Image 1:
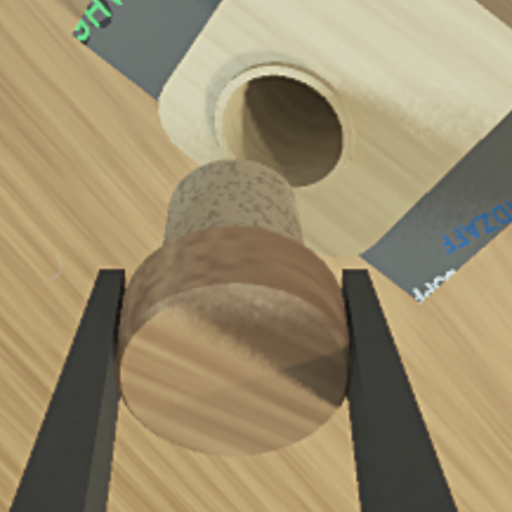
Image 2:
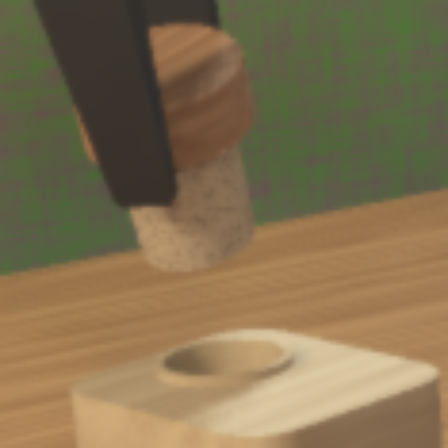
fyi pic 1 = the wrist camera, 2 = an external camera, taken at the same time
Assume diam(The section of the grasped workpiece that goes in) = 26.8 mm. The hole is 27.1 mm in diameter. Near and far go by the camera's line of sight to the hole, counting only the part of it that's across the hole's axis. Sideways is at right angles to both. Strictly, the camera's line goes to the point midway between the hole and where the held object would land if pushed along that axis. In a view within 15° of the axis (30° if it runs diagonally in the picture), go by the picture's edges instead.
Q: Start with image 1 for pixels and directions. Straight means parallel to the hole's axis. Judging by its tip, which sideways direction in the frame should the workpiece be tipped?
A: Right
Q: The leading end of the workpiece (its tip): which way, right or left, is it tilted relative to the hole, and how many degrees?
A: Left, 19°
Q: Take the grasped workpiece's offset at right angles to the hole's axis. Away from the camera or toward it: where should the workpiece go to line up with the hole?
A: Toward it
